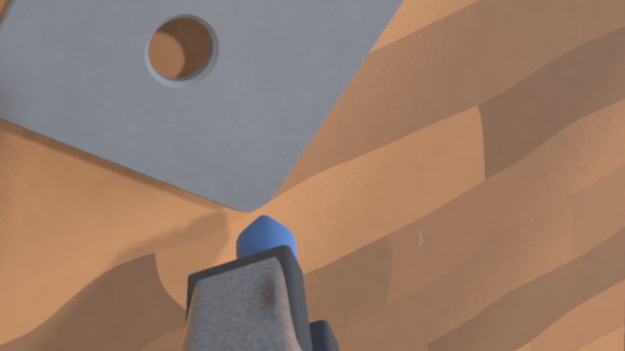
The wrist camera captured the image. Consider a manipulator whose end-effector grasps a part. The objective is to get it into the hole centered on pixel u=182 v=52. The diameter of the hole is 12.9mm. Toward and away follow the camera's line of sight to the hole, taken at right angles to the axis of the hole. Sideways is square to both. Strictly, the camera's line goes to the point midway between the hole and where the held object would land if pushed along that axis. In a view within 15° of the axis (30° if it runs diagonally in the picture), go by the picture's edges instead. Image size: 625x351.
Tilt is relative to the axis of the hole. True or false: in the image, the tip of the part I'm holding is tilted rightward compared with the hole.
True
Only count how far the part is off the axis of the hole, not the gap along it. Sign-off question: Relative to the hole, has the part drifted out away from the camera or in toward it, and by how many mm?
Out away from the camera, 40 mm
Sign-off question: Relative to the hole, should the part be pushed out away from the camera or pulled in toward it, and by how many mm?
In toward the camera, 40 mm
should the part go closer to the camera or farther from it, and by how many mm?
closer to the camera, 40 mm
